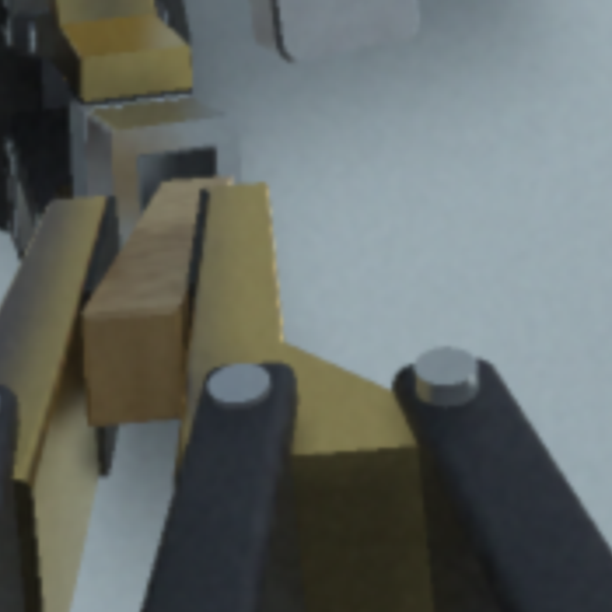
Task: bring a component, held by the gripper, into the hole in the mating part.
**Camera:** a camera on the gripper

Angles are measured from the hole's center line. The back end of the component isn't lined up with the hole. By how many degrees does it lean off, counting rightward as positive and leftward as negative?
-17°
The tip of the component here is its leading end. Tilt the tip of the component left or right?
Left
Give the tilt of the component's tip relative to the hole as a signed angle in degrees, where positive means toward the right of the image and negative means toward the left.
+17°
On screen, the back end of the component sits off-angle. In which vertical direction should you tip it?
Up
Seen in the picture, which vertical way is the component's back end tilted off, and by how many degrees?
Down, 2°
